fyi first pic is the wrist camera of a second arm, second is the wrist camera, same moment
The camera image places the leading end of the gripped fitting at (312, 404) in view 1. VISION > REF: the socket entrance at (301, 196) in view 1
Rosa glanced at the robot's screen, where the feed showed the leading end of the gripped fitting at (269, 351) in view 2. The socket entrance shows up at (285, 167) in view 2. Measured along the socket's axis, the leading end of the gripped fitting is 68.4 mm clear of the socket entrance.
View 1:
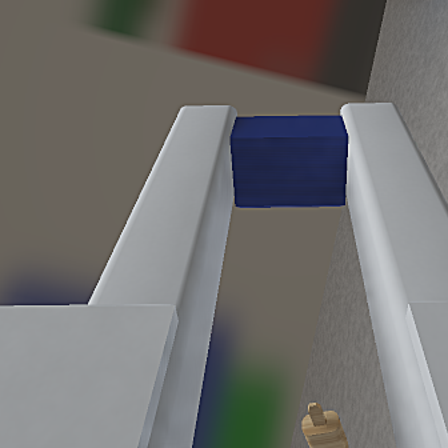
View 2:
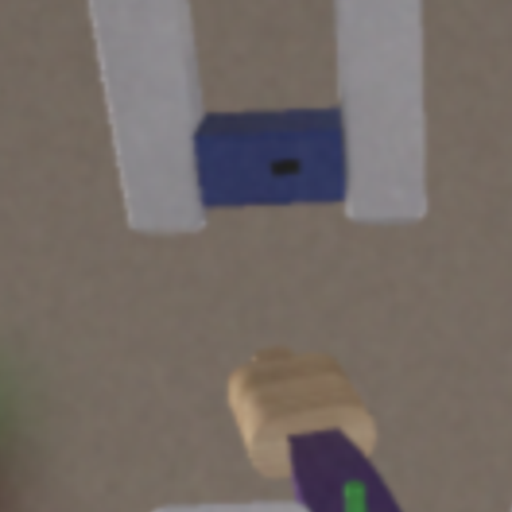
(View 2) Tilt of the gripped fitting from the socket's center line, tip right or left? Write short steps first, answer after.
Tip at (269, 351)
30 mm back along its center line: (337, 491)
If it were straight, that would be at (239, 496)
The difference has a component of 97.1 px right
At about 12.54 px/mm, that's 97.1 / 12.54 = 7.7 mm
Its tail end leans asin(7.7 / 30) = 15° that way, so its tip points left
Answer: left
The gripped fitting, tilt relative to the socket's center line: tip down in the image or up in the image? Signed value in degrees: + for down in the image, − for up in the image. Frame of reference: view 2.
0
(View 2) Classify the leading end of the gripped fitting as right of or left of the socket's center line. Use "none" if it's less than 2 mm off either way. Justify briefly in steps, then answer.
Tip at (269, 351), socket at (285, 167)
Gap along the axis ≈ 68.4 mm
Pushed straight in, it lands at (306, 171)
Its miss has a component of 21.2 px right
Scale that way ≈ 6.81 px/mm
Offset = 21.2 / 6.81 = 3.1 mm
Answer: right
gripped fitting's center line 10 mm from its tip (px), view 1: (321, 425)
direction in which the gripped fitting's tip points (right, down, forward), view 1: [-0.27, -0.87, -0.41]
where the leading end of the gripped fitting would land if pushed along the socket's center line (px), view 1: (315, 194)
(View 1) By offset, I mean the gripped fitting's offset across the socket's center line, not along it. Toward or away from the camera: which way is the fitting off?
Away from the camera
